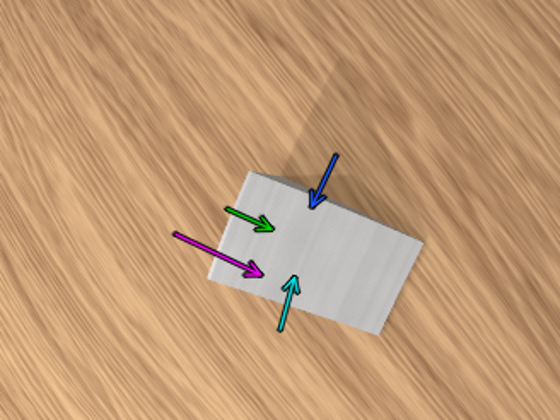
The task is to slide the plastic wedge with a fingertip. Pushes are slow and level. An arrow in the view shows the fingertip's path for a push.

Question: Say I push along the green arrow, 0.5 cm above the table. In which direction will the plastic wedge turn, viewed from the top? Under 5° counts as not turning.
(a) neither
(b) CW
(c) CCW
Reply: a

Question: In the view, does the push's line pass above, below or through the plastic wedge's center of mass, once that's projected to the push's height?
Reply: Through it

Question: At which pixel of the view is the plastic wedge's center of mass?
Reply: (300, 246)

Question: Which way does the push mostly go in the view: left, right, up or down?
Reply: right
